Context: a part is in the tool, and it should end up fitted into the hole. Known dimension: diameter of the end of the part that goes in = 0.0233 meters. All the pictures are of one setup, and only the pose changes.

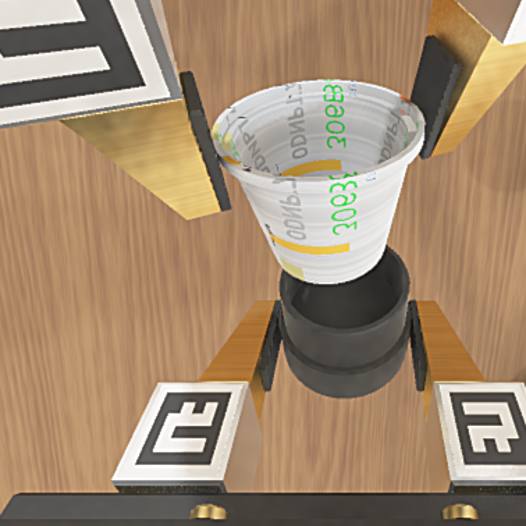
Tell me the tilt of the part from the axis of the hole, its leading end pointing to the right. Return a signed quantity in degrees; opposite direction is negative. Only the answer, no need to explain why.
+1
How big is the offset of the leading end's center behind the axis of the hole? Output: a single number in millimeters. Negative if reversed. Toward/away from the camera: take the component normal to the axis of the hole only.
+0.9
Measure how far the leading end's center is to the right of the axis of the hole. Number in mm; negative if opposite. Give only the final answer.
-3.0

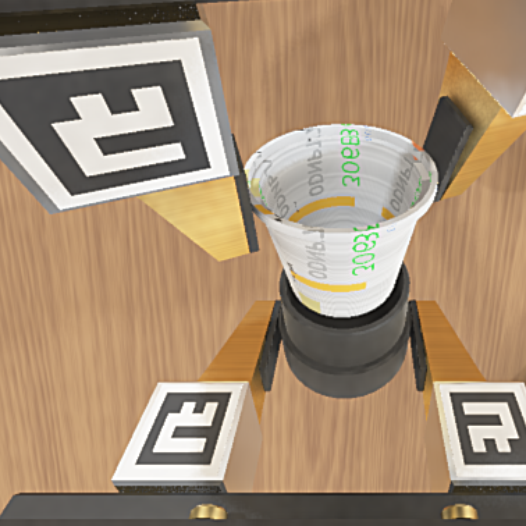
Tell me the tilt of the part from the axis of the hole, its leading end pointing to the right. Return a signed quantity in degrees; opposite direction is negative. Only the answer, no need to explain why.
0
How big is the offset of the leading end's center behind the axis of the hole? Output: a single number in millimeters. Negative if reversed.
-0.2
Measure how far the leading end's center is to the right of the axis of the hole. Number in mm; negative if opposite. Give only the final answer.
-0.3

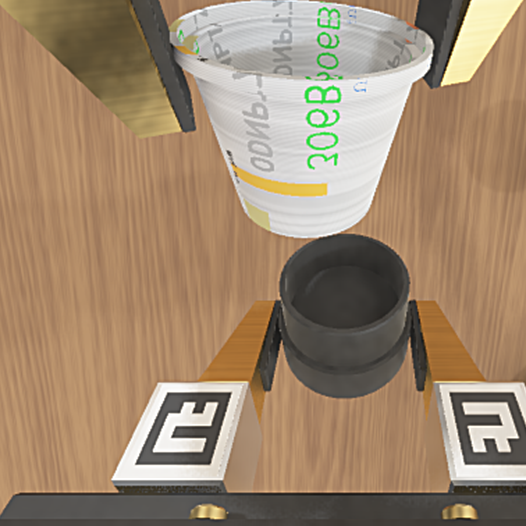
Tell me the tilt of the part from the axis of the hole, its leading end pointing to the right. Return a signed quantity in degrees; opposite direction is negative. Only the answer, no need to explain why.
-4
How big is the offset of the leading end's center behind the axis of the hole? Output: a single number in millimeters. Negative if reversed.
-1.7
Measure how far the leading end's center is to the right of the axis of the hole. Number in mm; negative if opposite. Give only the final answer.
-6.5

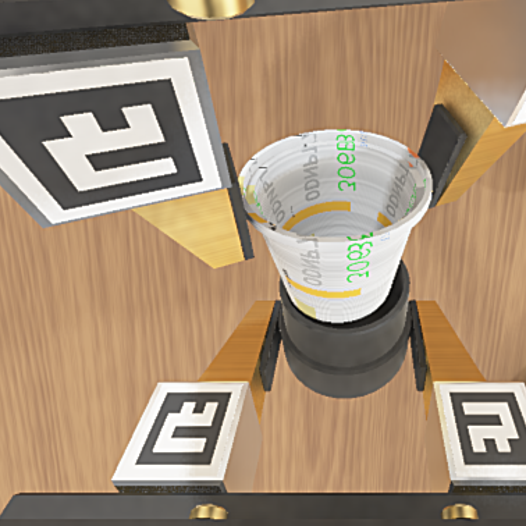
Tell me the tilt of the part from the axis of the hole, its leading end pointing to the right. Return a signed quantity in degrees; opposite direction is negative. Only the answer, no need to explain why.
0
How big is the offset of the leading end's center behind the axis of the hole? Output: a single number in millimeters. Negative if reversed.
-0.5
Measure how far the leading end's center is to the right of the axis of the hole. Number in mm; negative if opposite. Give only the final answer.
-1.3

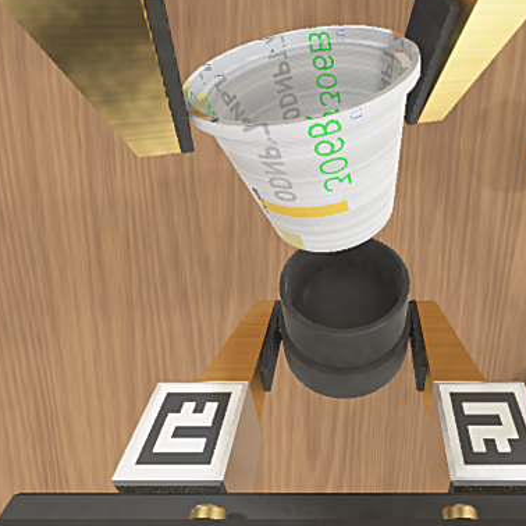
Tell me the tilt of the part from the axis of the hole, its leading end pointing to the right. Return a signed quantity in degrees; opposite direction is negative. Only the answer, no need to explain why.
+8
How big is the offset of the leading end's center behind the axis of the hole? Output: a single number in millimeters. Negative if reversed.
-0.1
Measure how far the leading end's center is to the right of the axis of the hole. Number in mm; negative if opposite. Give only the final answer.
-2.1

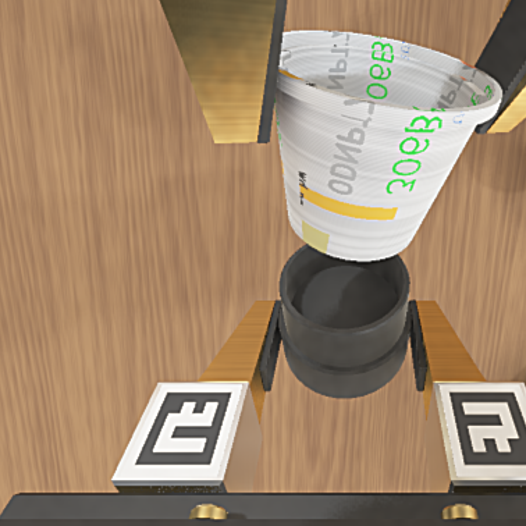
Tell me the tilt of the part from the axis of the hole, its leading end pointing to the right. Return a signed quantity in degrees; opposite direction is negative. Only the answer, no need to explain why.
-9
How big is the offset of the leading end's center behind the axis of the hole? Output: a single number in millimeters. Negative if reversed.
-4.1
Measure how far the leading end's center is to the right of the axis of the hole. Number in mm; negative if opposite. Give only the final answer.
+1.6

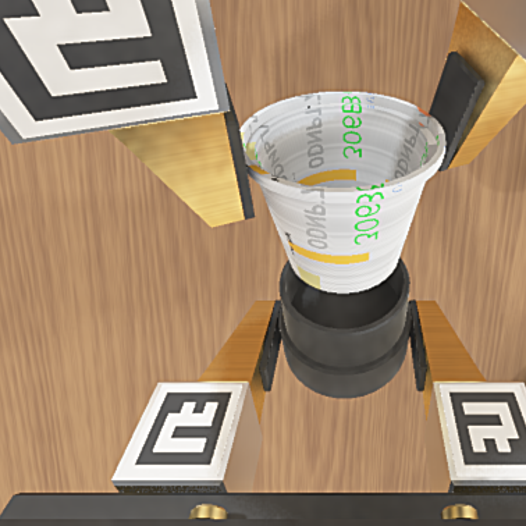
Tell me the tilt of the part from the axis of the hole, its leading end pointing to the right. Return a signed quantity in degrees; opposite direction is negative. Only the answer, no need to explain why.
0
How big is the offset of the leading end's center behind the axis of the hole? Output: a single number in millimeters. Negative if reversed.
0.0
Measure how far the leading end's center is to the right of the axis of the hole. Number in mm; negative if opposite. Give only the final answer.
0.0
